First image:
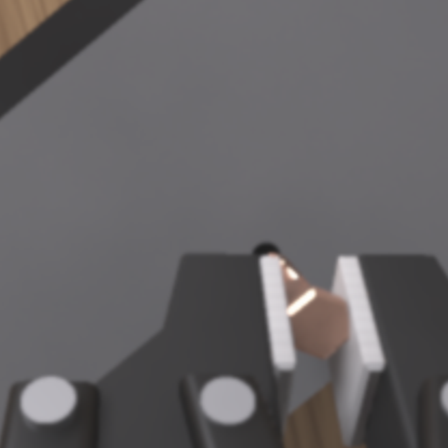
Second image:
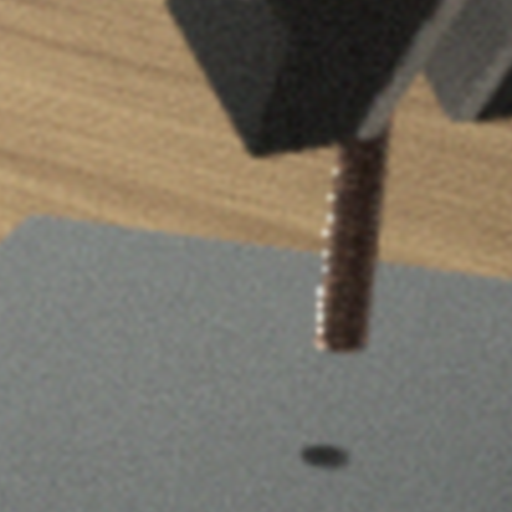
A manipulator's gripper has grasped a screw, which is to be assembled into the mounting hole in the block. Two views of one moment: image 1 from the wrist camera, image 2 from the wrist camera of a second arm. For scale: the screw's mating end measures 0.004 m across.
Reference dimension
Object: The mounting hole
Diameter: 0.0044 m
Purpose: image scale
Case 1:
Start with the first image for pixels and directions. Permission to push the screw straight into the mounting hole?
Yes. It's lined up and straight, so push it straight in.
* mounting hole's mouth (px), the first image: [266, 256]
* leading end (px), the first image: [276, 267]
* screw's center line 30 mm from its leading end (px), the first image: [319, 325]
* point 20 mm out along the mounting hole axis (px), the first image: [289, 286]
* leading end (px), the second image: [341, 344]
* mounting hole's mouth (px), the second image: [327, 456]
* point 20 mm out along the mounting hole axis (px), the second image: [359, 189]
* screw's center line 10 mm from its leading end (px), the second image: [356, 207]
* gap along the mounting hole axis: 8.7 mm
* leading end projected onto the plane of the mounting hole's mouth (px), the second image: [327, 455]
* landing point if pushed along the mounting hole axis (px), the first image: [267, 256]

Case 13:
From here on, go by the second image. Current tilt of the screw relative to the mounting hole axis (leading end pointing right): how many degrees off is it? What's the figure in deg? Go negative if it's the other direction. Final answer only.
1

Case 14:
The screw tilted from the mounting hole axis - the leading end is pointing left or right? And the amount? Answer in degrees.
right, 1°
